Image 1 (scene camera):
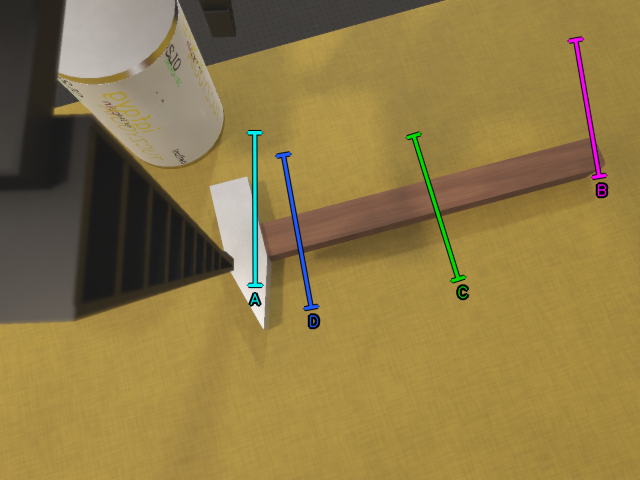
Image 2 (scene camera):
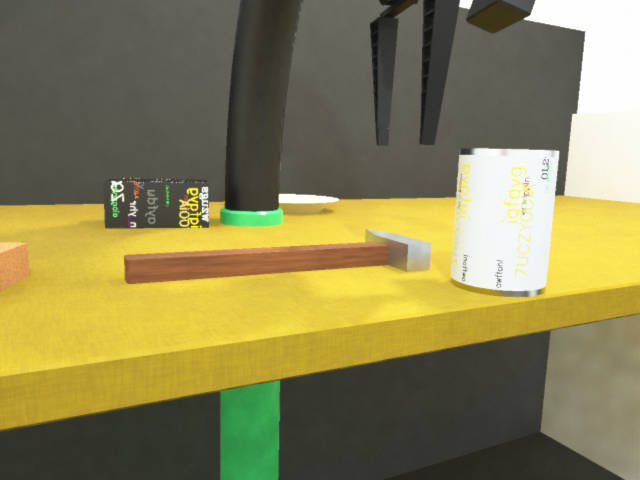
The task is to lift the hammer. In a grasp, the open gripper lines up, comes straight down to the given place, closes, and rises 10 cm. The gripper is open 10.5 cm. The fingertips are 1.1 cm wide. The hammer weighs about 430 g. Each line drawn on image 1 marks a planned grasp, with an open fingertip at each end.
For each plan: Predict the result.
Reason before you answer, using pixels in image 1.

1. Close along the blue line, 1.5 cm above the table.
Open fingertips: [283, 154] and [311, 307]
Way in: clear.
The fingers overlap it by 0.3 cm from their tips.
Width at the pads: 2.3 cm
Once gripped, the pads press on it about 5° from head-on.
Weight: about 430 g
Center of mass: [271, 236], 1.7 cm horizontally from the middle of where it's gripped
The pads can hold that.
Answer: It's held firmly, and lifts cleanly.
